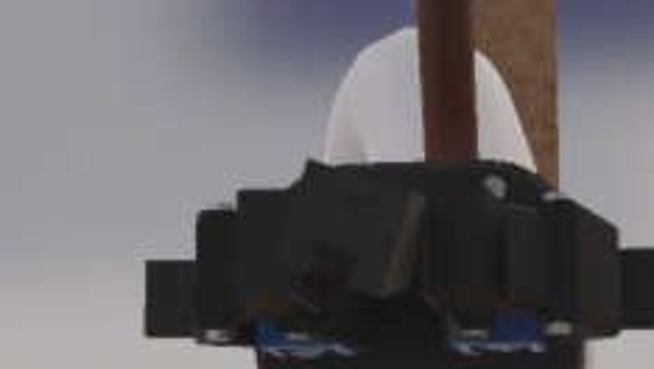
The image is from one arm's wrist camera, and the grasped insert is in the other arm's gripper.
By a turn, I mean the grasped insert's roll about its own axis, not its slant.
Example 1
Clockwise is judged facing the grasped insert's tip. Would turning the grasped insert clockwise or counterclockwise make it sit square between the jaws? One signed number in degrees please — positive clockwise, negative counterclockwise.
-19

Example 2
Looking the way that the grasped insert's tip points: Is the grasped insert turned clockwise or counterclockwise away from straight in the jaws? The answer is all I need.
counterclockwise

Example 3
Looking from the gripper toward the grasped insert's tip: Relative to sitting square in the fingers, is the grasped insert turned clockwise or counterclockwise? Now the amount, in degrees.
19° counterclockwise

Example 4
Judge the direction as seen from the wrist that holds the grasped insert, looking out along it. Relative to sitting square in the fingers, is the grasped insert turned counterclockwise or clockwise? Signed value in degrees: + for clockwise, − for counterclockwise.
-19
